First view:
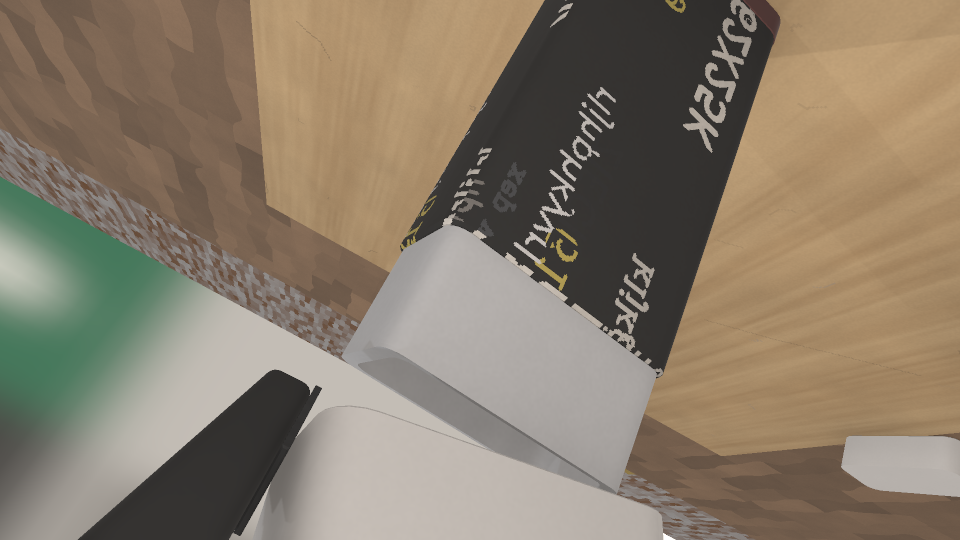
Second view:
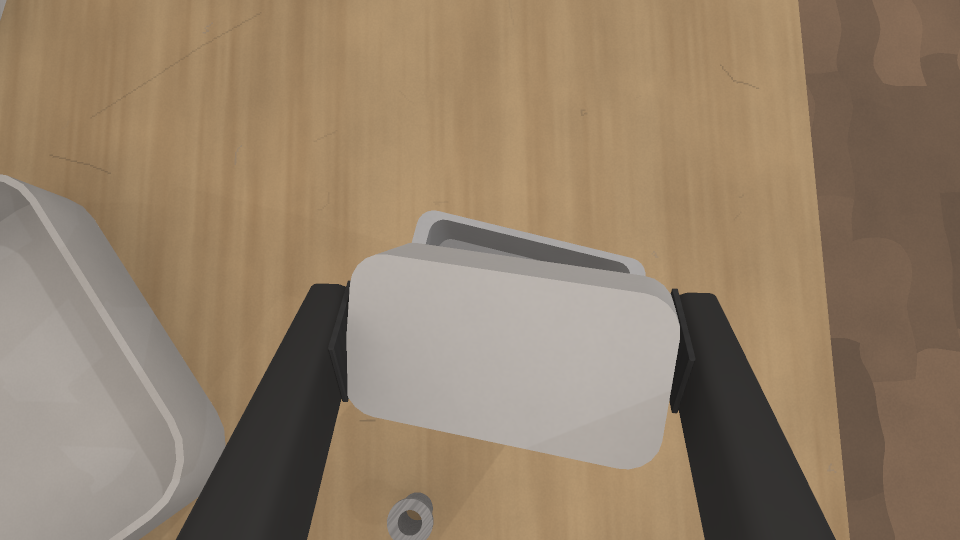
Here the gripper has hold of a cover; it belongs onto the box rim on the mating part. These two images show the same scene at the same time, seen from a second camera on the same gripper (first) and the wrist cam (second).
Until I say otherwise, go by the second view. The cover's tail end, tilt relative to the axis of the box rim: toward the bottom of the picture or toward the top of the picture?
Down

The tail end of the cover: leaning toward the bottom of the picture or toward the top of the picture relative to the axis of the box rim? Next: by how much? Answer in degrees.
Down, 17 degrees

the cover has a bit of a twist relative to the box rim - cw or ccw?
ccw

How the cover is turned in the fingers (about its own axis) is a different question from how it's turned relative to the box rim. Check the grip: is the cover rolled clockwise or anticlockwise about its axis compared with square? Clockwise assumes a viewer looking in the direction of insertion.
Clockwise

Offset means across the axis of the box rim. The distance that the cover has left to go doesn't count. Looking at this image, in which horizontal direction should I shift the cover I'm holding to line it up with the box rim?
To the right.

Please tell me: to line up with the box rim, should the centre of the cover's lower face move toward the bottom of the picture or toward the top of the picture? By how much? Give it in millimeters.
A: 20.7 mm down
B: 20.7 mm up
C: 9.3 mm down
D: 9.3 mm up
D

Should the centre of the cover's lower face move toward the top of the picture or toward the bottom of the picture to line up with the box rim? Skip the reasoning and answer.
Up

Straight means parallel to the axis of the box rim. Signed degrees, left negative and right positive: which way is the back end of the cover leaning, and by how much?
-13°
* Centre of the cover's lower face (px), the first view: (472, 490)
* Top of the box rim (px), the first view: (477, 425)
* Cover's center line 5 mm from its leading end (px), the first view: (467, 526)
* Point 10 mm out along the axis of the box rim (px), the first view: (450, 484)
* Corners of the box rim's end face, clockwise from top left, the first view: (336, 356), (385, 344), (625, 497), (543, 483)
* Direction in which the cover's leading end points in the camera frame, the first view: [0.11, -0.77, 0.63]
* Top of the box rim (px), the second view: (520, 288)
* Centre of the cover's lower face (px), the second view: (517, 334)
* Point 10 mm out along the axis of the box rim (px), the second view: (522, 282)
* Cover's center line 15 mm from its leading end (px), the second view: (499, 359)
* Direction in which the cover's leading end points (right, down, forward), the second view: [0.24, -0.16, 0.96]
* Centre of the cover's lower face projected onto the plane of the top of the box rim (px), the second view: (515, 336)
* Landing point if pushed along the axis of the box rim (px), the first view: (501, 422)
